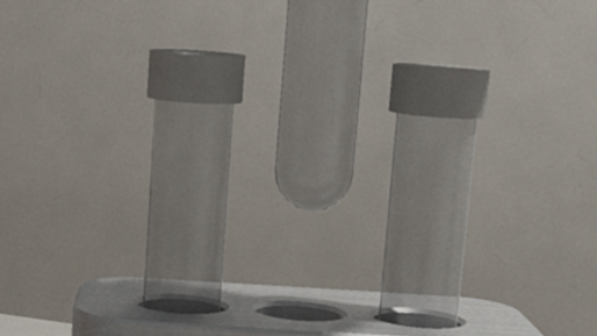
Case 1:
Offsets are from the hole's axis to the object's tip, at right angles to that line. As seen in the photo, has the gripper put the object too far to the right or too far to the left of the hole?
It has put it too far to the right.

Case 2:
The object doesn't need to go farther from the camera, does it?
No, it doesn't.

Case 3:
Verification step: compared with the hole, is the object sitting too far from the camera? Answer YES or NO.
YES
